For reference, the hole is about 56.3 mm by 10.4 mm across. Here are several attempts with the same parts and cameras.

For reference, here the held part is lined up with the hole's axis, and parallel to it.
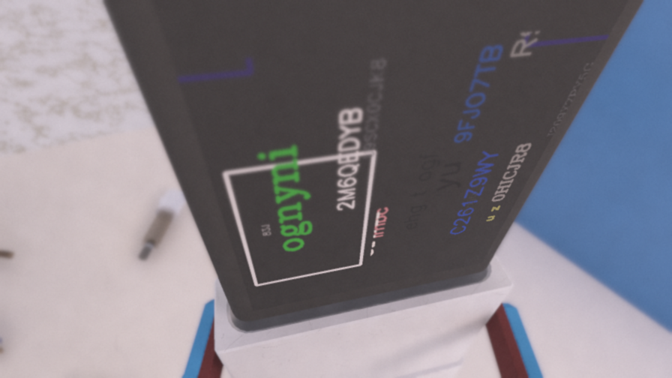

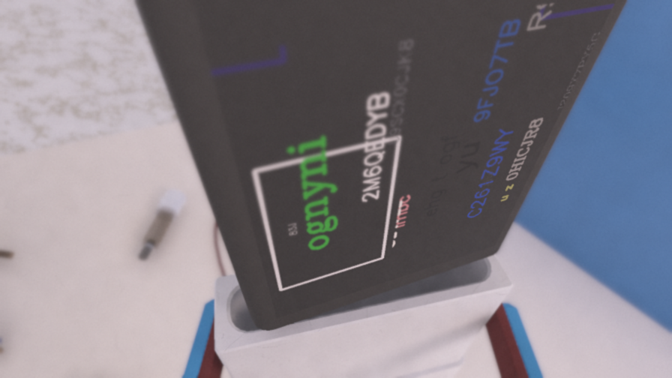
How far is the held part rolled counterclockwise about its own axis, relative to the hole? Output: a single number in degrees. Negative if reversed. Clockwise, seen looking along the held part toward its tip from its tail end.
6

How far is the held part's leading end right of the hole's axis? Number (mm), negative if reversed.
3.3

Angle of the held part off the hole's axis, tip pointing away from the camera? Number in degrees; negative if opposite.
-1
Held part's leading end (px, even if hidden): (382, 274)

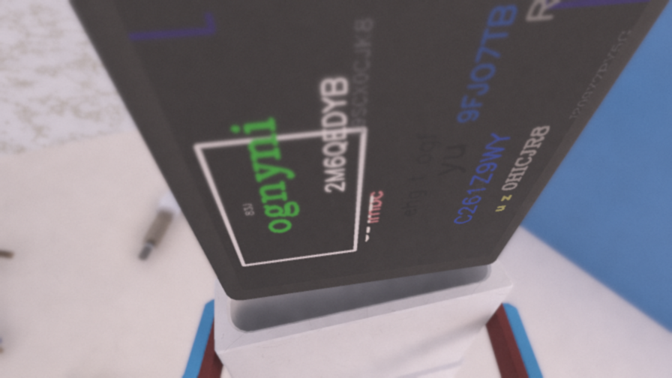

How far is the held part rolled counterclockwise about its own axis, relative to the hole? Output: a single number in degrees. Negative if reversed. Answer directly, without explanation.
-5

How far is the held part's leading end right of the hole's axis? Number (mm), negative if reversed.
-0.6

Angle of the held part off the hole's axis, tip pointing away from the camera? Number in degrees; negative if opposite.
4
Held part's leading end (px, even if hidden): (364, 264)

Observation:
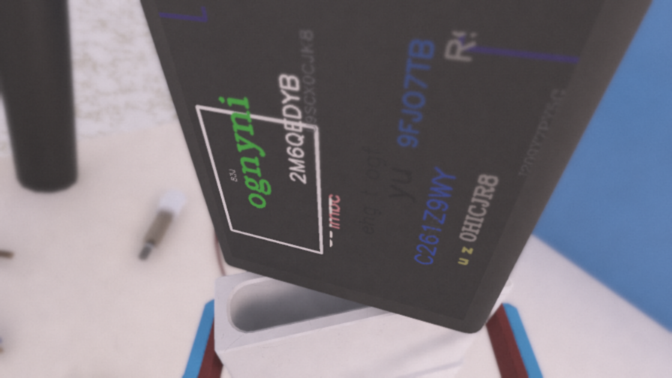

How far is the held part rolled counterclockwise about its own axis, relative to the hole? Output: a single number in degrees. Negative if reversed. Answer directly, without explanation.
-31

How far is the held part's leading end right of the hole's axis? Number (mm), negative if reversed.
-4.0

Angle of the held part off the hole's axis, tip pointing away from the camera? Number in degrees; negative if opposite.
-5
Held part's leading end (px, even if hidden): (345, 282)

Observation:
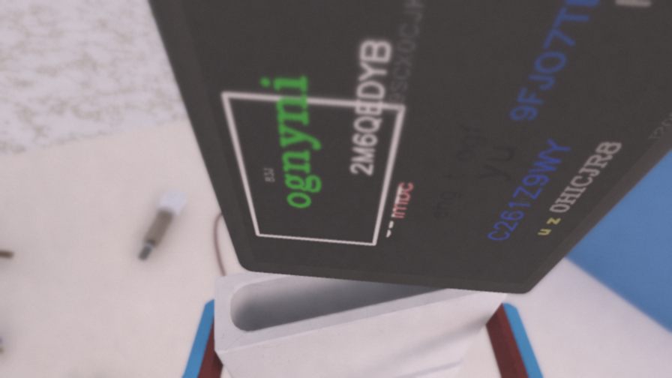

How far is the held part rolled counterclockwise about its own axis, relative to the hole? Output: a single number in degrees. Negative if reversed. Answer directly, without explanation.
-18

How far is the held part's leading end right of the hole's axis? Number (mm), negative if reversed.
3.1

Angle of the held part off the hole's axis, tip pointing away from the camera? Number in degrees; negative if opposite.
3
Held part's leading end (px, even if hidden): (383, 263)

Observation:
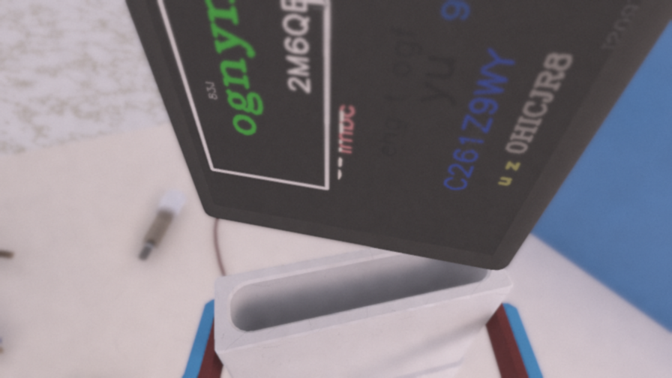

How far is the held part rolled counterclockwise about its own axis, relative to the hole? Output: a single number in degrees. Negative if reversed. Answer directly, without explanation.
-25

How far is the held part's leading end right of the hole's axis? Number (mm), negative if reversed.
-4.0

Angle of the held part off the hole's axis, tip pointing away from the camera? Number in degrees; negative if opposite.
0
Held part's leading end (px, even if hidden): (350, 226)

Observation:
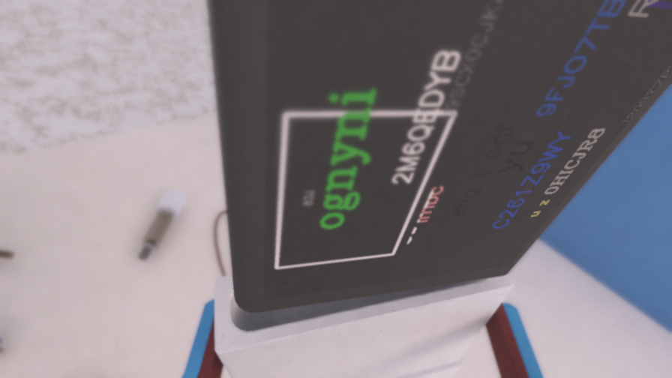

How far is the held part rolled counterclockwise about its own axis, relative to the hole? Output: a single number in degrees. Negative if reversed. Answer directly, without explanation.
0

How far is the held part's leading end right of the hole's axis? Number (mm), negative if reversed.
3.3

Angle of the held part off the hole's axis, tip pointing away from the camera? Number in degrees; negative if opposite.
-3
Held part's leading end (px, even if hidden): (382, 274)

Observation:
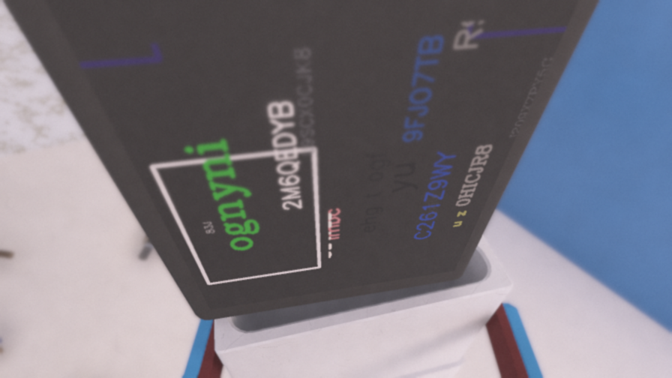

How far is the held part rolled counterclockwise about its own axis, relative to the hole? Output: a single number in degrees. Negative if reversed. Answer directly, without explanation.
-3

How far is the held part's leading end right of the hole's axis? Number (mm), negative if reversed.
-6.5

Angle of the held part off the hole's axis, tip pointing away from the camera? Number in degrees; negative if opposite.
0
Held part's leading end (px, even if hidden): (333, 281)
